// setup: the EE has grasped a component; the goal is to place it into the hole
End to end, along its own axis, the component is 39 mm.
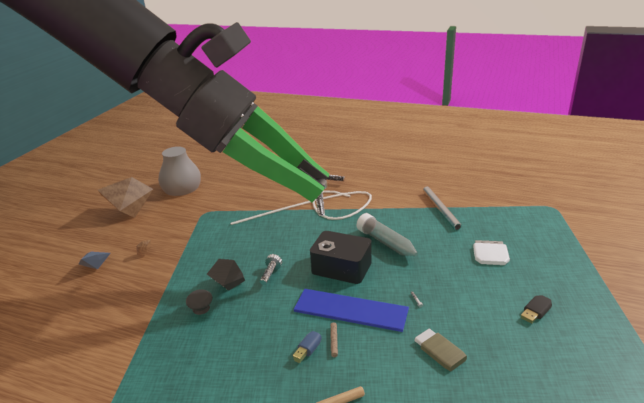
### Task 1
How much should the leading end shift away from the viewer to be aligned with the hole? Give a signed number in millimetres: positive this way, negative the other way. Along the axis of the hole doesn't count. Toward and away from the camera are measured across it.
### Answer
-1.0
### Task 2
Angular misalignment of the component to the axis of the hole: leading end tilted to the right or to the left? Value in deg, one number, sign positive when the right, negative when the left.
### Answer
+2
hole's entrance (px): (326, 245)
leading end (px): (321, 214)
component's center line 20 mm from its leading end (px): (319, 197)
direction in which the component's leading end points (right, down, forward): [0.09, 0.87, 0.49]
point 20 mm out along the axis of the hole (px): (325, 230)
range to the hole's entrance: 58.2 cm
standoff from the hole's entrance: 41.4 mm
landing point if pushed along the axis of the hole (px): (323, 245)
